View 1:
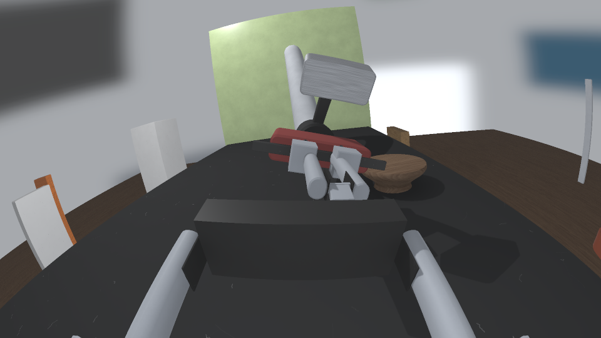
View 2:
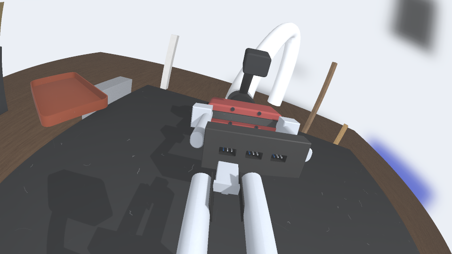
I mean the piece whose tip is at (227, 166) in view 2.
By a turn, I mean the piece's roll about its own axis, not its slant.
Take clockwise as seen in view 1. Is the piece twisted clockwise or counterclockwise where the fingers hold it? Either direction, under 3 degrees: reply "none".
counterclockwise
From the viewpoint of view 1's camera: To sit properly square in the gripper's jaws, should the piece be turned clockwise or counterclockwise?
clockwise
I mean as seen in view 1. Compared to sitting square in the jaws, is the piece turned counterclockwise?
yes
